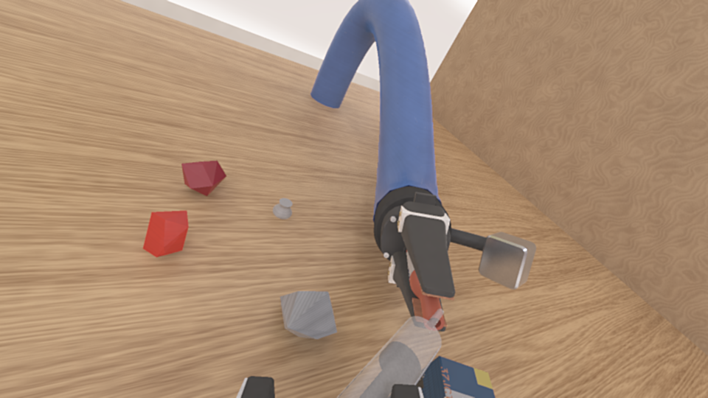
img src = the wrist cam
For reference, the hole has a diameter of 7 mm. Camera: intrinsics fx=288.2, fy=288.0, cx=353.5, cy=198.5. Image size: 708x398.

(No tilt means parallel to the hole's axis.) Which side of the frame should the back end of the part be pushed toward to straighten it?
Right
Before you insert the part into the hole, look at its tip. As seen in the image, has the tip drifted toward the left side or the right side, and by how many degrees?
The right side, 31 degrees
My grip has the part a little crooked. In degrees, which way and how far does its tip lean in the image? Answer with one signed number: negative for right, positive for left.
-31°
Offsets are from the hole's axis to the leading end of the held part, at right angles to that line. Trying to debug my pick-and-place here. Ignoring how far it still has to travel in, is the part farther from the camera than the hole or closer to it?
Closer
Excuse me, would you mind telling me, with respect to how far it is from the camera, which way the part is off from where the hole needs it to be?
Too near the camera
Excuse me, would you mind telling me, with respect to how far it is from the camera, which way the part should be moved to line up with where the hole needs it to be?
Farther from the camera
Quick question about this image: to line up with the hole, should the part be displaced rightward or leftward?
It should be displaced leftward.
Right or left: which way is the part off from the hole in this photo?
It's off to the right.
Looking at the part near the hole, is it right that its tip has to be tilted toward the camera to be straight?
Yes
